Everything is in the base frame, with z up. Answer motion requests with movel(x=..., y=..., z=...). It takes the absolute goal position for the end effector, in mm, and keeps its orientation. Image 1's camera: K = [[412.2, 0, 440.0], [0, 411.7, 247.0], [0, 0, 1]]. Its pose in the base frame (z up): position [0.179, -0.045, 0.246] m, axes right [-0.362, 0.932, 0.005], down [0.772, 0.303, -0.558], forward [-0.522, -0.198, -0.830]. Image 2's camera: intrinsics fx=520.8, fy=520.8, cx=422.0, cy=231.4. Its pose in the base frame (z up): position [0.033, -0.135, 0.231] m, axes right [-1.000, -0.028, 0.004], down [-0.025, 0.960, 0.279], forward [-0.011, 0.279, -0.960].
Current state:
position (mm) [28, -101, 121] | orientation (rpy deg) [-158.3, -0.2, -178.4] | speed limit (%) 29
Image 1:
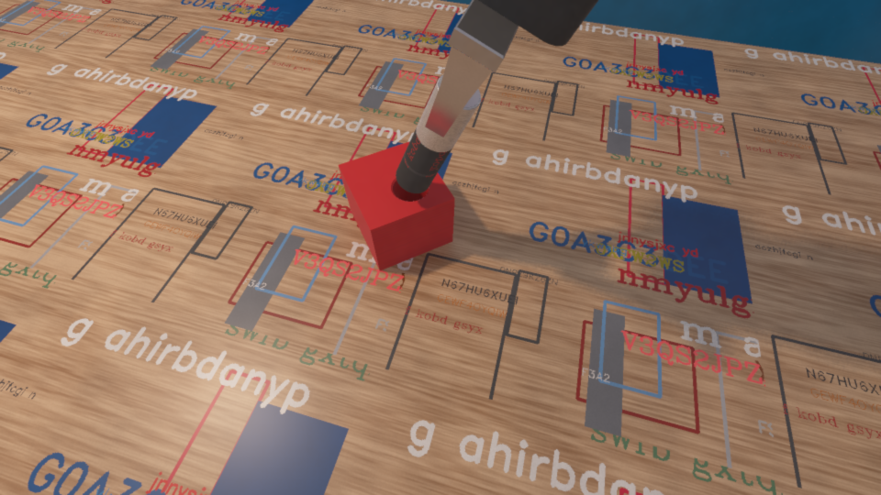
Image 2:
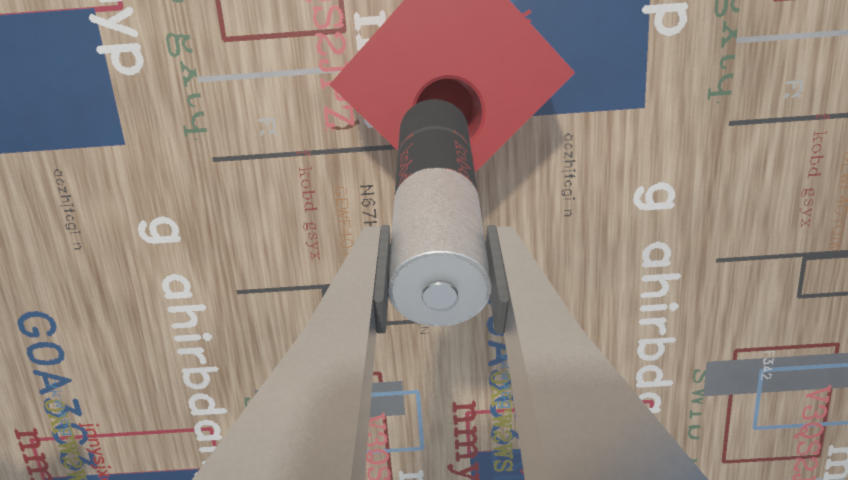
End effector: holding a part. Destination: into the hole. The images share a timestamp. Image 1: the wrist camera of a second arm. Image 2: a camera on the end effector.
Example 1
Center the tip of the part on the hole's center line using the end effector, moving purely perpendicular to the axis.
movel(x=23, y=-106, z=121)

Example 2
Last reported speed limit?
29%
